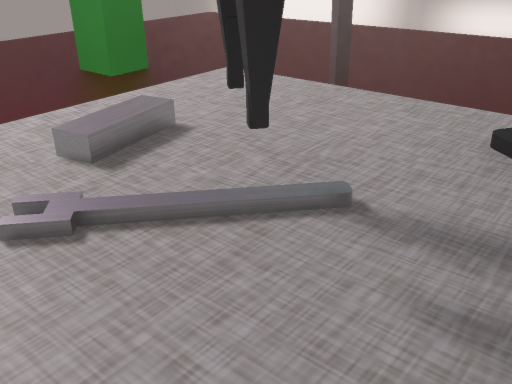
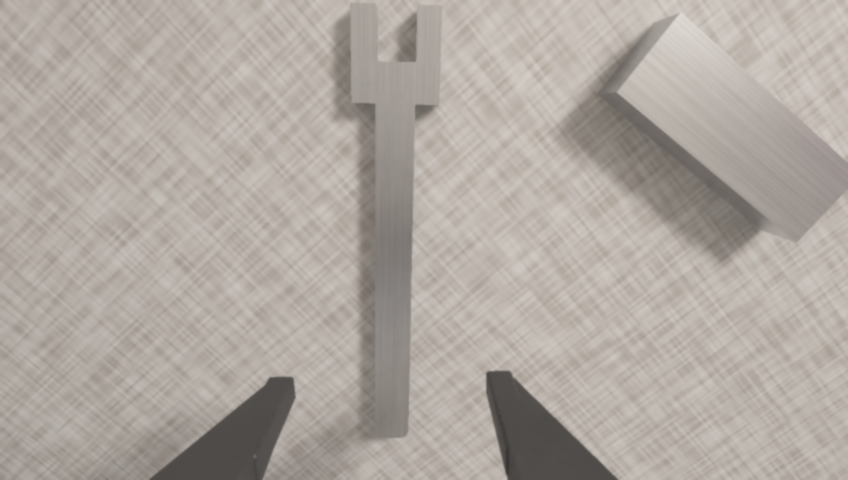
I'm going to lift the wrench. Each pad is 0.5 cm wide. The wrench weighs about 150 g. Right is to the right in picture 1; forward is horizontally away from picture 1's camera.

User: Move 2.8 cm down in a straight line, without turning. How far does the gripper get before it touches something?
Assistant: All the way
